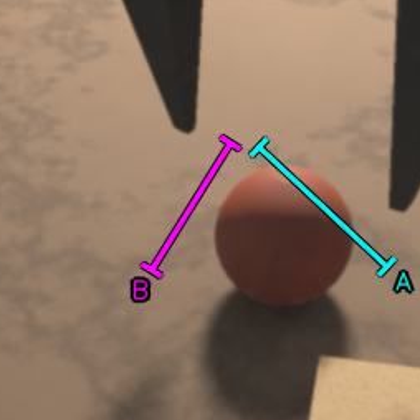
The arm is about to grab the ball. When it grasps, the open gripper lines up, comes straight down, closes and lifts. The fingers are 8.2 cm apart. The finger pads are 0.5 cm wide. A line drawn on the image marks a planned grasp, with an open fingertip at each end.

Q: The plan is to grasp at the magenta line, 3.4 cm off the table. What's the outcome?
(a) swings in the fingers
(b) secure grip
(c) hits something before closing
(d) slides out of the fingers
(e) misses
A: e
